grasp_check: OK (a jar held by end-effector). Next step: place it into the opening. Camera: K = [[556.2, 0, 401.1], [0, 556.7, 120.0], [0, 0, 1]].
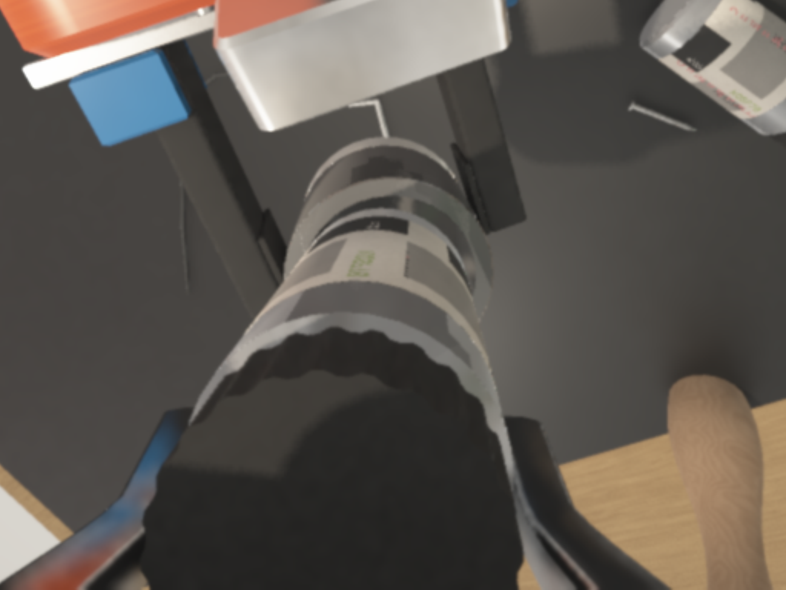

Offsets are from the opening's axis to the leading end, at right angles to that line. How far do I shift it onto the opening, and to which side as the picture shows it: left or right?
2.2 mm to the right
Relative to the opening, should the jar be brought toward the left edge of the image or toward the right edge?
It should be brought toward the right edge.
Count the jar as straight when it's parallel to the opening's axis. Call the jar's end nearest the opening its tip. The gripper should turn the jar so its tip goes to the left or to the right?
So the tip goes to the left.
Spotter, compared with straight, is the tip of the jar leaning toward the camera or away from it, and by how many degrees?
Away from the camera, 9°
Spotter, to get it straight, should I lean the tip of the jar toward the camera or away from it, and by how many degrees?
Toward the camera, 9°
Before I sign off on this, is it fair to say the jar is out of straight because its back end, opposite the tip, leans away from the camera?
No
